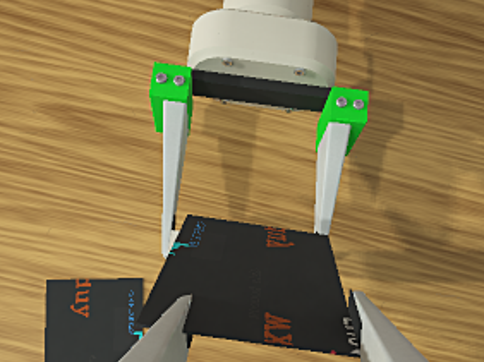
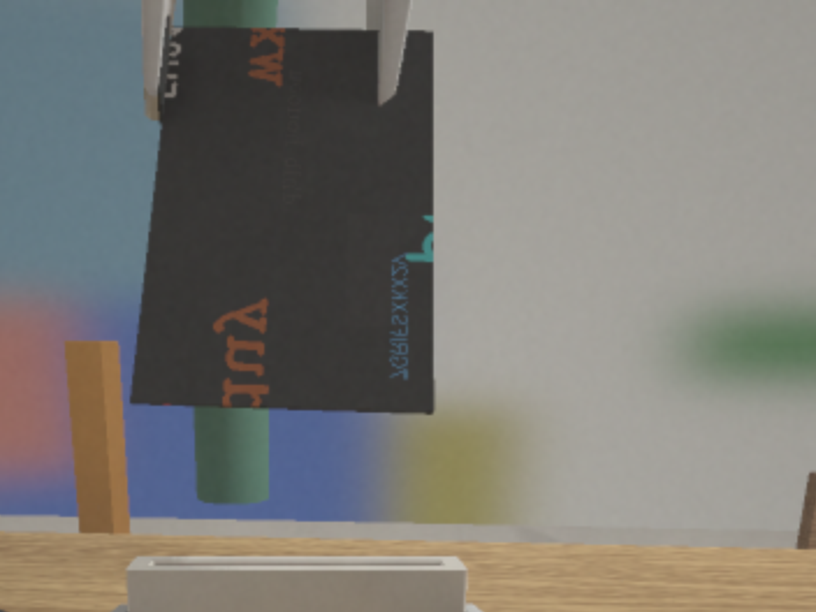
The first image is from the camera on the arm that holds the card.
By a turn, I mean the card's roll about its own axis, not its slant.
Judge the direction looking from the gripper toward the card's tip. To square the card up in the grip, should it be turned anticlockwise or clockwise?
anticlockwise
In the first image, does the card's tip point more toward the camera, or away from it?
away
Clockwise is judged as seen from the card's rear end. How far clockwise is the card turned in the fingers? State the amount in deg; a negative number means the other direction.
9
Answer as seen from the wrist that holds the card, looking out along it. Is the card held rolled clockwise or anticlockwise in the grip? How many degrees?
clockwise, 9 deg
